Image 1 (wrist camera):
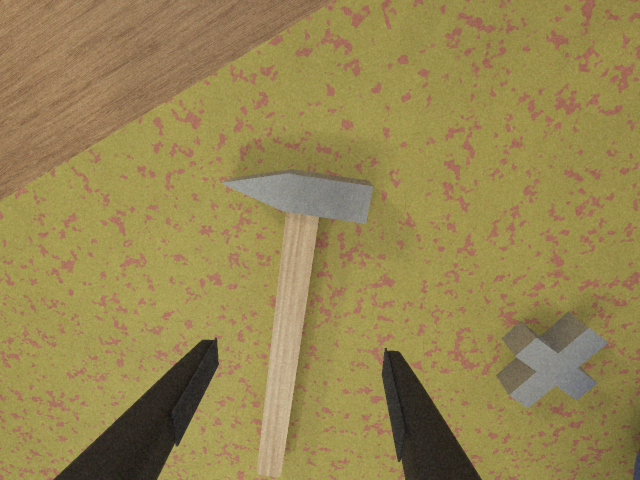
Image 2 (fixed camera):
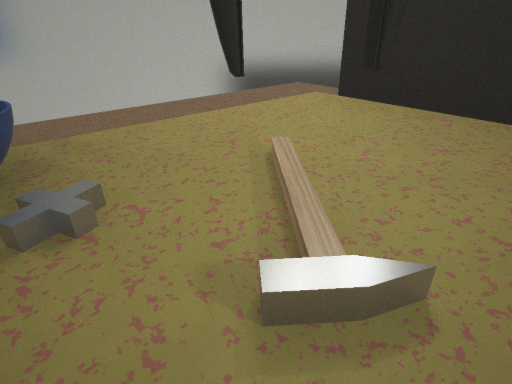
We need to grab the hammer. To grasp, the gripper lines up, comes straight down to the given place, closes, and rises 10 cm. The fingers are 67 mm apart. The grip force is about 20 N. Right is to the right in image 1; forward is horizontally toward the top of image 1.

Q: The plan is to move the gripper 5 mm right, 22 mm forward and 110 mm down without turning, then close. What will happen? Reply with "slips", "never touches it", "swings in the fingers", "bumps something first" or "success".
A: success

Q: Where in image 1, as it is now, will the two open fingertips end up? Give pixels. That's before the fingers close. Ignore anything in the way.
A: (274, 225) and (371, 230)

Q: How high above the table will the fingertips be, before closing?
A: 8 mm

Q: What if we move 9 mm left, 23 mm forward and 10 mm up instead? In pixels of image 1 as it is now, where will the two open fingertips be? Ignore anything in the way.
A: (178, 314) and (364, 325)

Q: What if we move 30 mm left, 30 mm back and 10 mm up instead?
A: (145, 426) and (307, 437)
